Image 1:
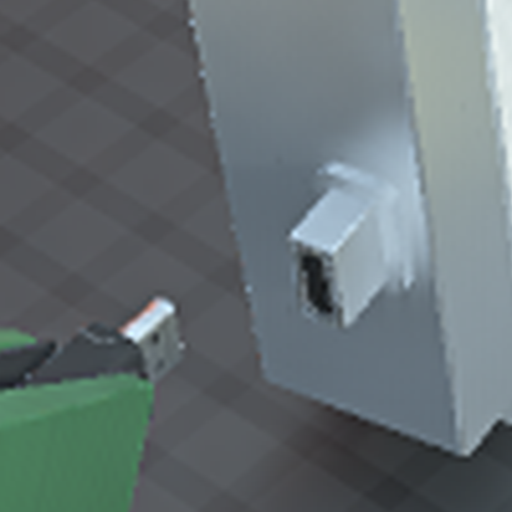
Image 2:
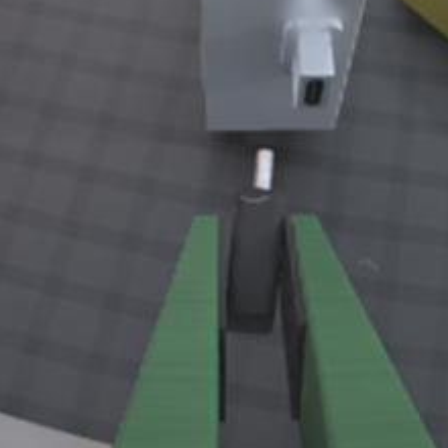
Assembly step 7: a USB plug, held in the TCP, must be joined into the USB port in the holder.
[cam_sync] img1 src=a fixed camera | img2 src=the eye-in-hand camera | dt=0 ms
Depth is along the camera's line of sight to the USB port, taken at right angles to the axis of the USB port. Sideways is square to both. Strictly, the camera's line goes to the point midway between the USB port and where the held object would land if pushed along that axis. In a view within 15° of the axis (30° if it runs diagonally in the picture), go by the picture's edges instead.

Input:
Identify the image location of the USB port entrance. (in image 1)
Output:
(316, 284)
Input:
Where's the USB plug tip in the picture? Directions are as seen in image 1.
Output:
(170, 328)
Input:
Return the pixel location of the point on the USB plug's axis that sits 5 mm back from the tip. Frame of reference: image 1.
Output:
(136, 357)
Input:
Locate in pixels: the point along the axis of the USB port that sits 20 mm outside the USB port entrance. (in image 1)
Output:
(204, 414)
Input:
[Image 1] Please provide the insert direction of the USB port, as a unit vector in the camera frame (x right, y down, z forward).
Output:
[0.48, -0.63, 0.61]
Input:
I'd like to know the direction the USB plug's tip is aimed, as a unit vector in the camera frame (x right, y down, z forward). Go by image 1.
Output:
[0.57, -0.56, 0.60]
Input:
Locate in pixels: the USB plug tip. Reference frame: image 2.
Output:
(263, 161)
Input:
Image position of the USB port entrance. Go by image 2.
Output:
(313, 93)
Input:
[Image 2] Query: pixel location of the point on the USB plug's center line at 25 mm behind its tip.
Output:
(249, 319)
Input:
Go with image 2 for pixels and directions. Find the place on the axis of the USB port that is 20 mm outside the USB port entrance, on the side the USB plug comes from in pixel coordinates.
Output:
(321, 207)
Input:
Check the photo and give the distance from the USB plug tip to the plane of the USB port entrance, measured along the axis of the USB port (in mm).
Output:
13.1 mm
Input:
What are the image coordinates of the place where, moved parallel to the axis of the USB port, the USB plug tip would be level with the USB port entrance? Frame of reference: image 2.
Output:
(261, 87)
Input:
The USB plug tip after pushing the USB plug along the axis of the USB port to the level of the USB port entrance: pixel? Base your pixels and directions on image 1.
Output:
(244, 244)
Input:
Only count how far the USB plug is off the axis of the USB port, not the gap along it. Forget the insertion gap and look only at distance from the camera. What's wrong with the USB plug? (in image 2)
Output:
Too close to the camera.
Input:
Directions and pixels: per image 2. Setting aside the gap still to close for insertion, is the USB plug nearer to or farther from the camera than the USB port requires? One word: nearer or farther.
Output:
nearer
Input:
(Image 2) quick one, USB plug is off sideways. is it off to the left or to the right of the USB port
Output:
to the left
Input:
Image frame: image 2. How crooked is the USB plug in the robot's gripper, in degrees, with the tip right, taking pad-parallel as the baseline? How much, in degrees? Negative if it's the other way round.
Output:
6.3
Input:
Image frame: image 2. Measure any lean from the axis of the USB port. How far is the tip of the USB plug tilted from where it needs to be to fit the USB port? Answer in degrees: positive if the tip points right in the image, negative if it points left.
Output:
+5.6°
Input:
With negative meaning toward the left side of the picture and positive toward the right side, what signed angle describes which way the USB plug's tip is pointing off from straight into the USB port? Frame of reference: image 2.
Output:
+5.6°
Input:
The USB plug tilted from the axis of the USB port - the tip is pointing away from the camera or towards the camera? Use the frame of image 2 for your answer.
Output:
Away
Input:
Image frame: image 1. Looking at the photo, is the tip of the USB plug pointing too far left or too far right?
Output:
It's pointing too far right.
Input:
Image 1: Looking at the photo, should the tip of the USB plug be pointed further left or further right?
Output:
It should be pointed further left.
